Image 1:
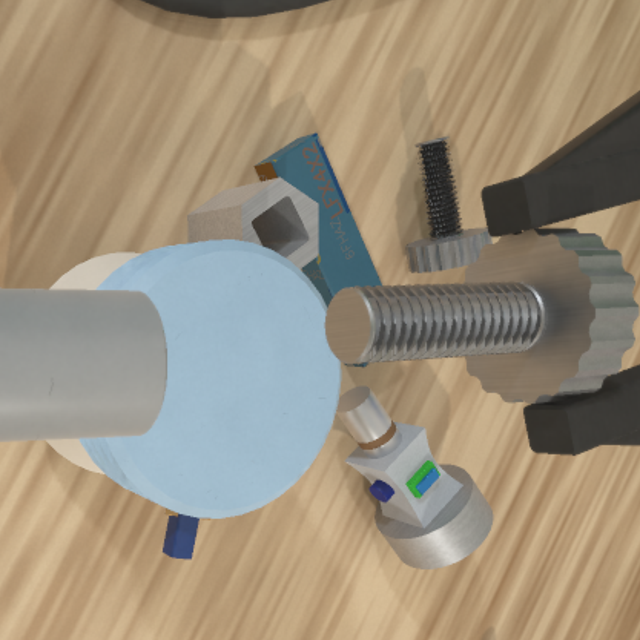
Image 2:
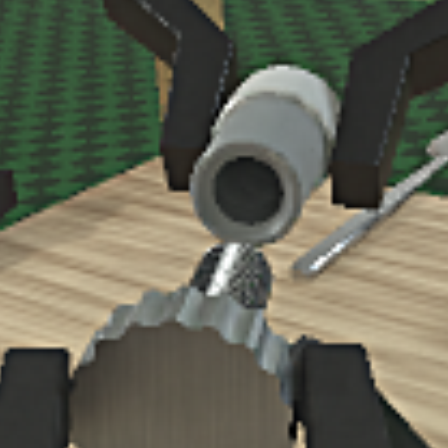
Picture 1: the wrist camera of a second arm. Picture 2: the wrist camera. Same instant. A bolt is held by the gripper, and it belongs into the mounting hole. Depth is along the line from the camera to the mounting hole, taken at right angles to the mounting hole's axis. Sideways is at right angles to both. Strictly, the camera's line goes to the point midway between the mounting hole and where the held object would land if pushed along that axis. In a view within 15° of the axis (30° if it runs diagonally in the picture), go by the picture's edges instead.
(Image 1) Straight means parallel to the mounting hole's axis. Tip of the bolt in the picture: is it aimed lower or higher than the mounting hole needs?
lower

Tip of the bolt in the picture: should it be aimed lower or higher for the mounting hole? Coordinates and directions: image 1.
higher

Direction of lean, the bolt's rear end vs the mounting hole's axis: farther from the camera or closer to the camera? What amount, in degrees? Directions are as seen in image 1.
Farther, 1°

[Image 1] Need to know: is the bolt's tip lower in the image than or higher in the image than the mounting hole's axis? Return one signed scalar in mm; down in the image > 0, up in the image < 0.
-4.4

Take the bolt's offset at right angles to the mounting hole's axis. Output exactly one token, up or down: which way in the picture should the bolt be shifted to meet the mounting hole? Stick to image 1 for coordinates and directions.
down

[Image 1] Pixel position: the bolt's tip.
(346, 325)

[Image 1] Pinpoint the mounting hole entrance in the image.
(138, 363)

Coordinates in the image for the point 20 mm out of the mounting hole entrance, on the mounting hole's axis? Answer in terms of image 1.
(288, 361)

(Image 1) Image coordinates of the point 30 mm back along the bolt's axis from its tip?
(525, 317)

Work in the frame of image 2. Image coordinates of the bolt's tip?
(235, 275)

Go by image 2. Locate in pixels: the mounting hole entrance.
(245, 195)

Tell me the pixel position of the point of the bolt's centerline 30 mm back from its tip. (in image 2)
(190, 394)

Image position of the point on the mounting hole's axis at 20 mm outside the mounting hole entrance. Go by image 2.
(215, 247)

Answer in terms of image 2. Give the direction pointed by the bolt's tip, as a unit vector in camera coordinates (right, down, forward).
[0.15, -0.39, 0.91]

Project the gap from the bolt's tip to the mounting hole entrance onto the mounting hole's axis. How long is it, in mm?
28.6 mm

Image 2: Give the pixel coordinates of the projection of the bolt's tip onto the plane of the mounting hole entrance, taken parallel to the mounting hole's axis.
(275, 196)

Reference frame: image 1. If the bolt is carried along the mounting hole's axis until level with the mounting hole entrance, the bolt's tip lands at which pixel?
(138, 325)

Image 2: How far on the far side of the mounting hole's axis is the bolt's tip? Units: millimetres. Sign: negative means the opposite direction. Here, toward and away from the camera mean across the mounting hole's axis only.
-2.0

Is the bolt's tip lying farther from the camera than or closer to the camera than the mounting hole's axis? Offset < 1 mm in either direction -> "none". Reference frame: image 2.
Closer

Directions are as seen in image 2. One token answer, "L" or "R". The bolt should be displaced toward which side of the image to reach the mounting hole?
L

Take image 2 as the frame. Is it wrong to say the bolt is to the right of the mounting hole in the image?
No
